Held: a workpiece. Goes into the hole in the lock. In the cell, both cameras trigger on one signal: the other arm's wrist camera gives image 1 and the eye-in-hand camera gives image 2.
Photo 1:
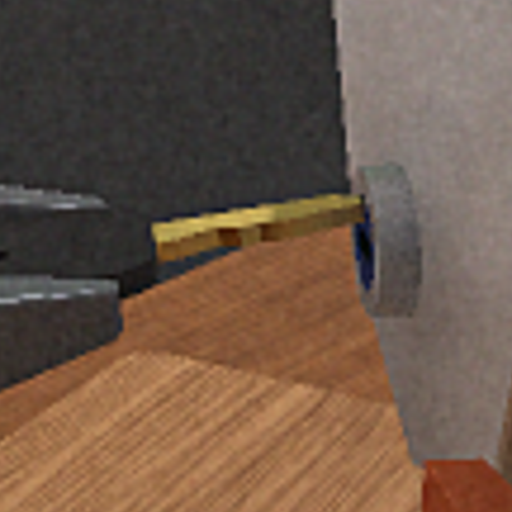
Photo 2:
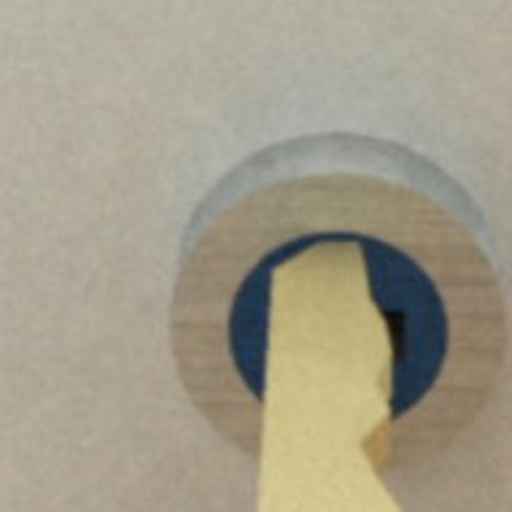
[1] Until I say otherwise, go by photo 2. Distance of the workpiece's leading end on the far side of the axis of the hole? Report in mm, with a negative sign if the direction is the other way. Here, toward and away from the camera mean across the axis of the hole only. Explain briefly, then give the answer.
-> Photo 2: leading end at [339, 263], hole at [338, 335]
Photo 1: leading end at [361, 209], hole at [363, 242]
Let g be the gap along the axis, d the offset away from photo 2's camera, and s the offset to the right in photo 2
s ≈ 0.0 mm
In photo 2 it looks -4.1 mm out along the axis: 0.48 g + 0.88 d = -4.1
In photo 1 it looks -0.1 mm out along the axis: 0.98 g + 0.07 d - 0.16 s = -0.1
Solving: g = 0.2 mm, d = -4.8 mm
=> -4.8
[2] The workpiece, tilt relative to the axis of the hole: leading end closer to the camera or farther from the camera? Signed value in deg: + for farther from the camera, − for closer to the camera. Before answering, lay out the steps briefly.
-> If it were straight, the workpiece would be seen about 27° from end-on
It's seen about 31° from end-on
Its rear end leans 31 - 27 = 4° farther from the camera, so its leading end points closer to the camera
=> -4
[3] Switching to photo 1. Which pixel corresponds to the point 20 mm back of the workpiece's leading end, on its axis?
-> [212, 234]
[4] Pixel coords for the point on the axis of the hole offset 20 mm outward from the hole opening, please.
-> [215, 256]
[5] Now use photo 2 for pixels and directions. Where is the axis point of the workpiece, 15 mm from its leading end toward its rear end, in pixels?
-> [336, 415]
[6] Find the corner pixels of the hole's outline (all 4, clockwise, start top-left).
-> [270, 307], [406, 310], [404, 362], [272, 360]
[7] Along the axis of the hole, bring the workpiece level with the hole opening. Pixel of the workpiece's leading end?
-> [339, 261]
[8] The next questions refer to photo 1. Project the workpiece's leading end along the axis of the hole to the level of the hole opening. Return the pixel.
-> [363, 209]
